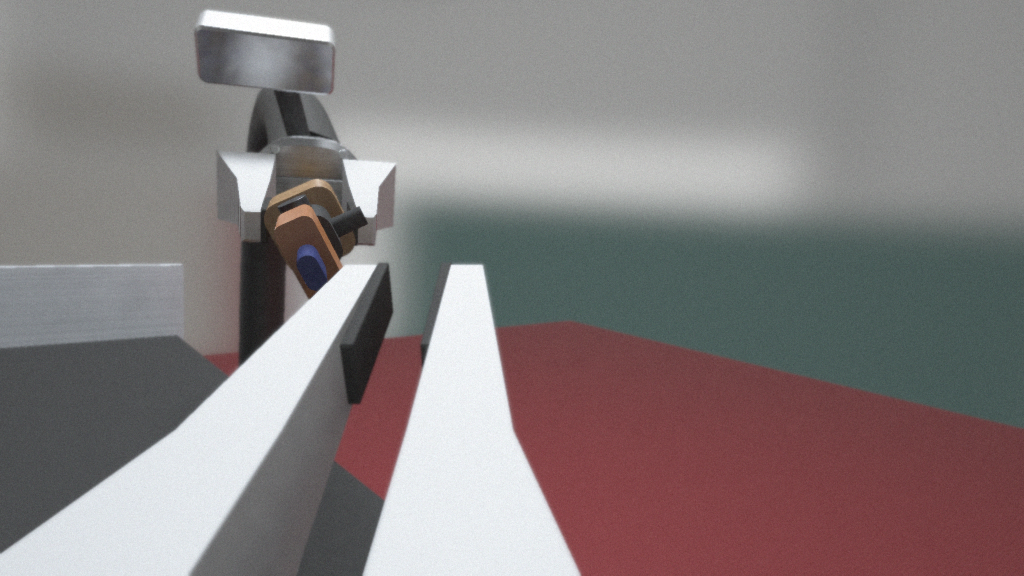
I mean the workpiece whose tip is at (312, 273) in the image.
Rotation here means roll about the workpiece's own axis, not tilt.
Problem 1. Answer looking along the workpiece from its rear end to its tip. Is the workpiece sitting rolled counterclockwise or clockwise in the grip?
clockwise

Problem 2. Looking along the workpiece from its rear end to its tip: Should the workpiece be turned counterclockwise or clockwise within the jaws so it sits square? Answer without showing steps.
counterclockwise

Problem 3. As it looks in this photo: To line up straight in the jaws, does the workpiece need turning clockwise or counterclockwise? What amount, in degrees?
clockwise, 28°
